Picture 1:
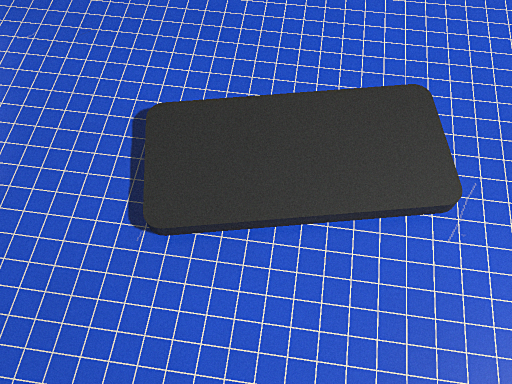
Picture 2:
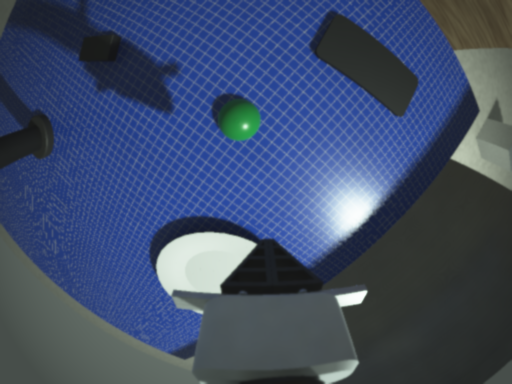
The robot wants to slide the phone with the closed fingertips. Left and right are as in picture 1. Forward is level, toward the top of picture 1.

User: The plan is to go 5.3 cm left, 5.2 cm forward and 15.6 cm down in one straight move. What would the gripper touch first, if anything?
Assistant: The dome
